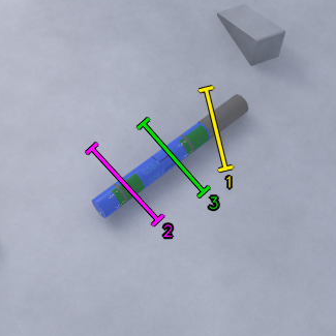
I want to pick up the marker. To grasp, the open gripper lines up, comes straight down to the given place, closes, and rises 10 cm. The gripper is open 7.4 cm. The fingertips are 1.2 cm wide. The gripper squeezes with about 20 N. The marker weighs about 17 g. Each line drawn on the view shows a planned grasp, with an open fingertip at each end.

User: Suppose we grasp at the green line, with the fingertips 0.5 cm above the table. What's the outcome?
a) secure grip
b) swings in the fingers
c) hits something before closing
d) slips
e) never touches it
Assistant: a
